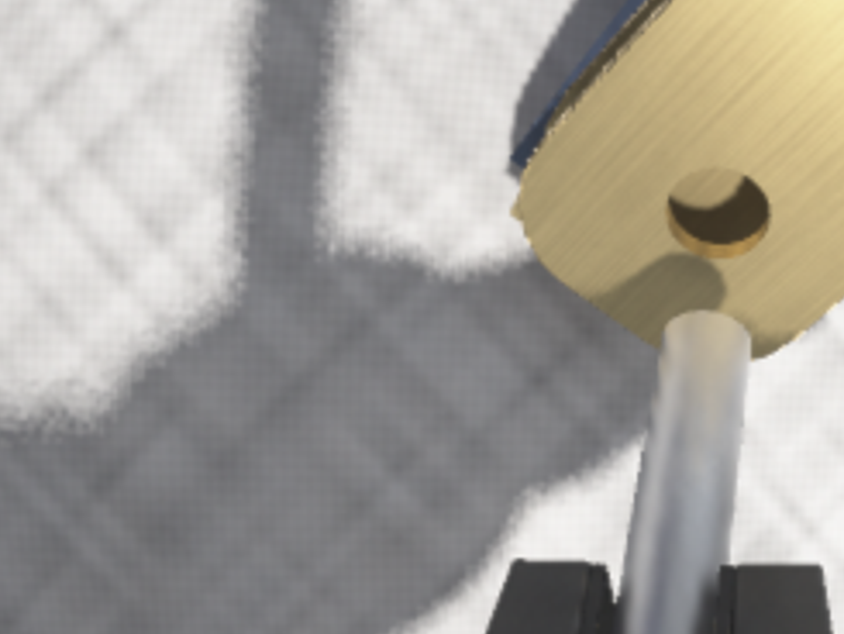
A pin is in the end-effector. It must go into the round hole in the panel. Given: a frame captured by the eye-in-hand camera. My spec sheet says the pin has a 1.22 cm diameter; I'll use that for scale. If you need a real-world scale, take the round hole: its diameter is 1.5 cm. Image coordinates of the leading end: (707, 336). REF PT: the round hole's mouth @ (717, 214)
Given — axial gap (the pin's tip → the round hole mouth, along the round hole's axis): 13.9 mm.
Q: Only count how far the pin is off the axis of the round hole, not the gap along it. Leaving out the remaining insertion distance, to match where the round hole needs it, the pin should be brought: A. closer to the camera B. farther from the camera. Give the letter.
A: A
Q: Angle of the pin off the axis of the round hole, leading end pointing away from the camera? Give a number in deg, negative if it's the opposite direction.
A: -11
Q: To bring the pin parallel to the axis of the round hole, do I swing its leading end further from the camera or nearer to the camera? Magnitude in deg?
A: further, 11°
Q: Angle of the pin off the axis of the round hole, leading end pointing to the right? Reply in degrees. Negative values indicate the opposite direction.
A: 1
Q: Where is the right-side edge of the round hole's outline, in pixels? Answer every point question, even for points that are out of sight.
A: (770, 221)
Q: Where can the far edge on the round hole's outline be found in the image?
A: (712, 258)
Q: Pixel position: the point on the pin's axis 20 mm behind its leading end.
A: (691, 453)
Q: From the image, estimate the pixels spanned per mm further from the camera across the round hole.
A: 6.1
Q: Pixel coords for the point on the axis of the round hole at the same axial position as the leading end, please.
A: (710, 267)
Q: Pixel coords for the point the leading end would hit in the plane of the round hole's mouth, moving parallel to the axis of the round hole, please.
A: (714, 280)
